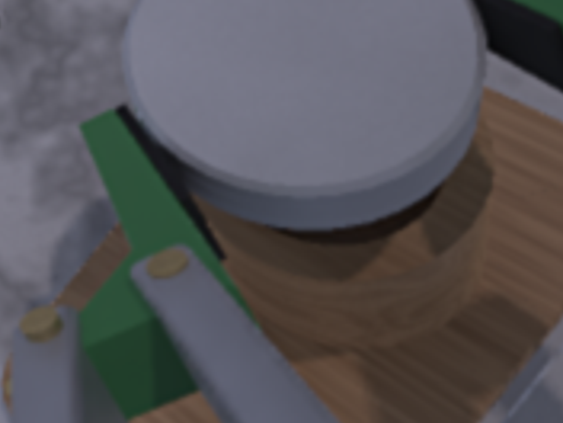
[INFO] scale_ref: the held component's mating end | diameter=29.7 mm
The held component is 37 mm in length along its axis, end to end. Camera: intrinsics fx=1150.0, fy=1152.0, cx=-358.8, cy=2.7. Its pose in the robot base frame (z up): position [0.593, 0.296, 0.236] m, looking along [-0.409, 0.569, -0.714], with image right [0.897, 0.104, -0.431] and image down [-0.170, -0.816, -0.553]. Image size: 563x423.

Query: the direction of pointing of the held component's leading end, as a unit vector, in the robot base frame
[0.03, 0.06, -1.00]

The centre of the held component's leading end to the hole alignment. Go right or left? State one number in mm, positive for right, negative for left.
3.4

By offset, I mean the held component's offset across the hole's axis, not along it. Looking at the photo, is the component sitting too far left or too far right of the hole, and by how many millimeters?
Too far left, 3.4 mm

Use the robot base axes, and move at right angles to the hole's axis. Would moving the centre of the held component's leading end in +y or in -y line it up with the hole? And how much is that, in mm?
1.2 mm +y

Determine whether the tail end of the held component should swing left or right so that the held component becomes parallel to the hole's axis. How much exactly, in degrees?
2 degrees left

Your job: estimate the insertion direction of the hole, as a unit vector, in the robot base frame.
[0.07, 0.08, -0.99]

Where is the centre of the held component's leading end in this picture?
(303, 155)

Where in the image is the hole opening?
(327, 149)

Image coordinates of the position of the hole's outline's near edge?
(347, 245)

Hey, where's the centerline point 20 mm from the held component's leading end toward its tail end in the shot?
(297, 99)

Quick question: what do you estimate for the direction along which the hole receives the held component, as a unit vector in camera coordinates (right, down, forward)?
[0.50, 0.47, 0.72]

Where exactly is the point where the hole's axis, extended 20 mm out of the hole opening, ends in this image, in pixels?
(317, 95)

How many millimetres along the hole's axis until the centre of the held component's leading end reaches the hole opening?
2.1 mm

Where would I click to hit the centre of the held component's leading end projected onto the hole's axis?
(326, 144)

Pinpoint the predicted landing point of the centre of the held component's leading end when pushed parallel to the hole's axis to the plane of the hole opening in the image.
(304, 160)

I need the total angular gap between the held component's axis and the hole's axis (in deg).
2
